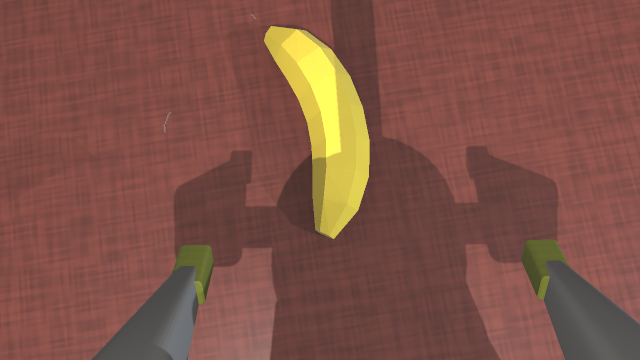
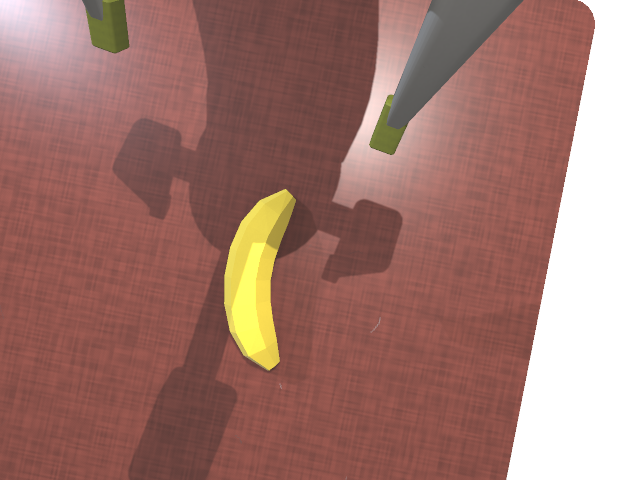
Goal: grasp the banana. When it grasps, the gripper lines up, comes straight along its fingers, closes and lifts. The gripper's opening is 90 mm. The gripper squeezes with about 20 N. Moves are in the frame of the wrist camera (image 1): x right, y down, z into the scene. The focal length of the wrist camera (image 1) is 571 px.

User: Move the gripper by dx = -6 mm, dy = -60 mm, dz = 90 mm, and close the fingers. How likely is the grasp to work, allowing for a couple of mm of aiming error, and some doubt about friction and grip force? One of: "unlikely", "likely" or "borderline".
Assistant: unlikely

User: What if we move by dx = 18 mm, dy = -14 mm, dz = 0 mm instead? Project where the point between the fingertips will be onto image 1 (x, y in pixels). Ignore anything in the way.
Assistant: (430, 205)

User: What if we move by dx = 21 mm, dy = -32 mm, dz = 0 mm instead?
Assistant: (440, 144)

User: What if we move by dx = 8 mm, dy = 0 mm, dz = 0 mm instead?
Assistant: (395, 252)

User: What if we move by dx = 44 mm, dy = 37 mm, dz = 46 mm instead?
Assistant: (476, 338)
